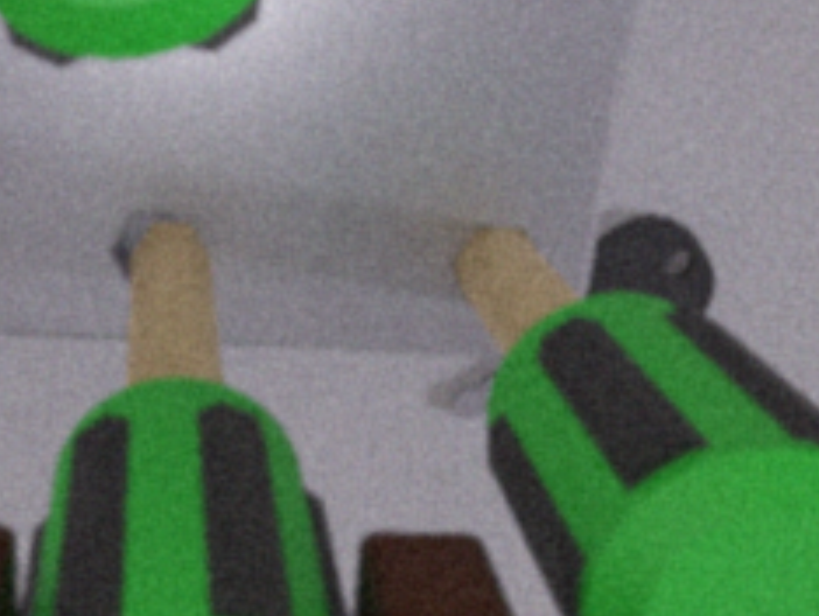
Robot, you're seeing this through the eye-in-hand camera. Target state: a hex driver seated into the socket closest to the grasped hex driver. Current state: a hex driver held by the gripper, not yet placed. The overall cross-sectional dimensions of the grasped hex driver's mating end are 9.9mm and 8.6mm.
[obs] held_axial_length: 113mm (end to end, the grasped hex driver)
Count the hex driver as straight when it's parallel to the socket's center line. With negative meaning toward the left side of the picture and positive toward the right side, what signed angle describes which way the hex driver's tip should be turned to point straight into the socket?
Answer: +2°
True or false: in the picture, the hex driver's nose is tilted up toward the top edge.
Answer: True
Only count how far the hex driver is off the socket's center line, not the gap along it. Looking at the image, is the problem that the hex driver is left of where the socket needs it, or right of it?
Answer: It's right of it.
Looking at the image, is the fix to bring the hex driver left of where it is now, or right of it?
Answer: The fix is to bring it left.
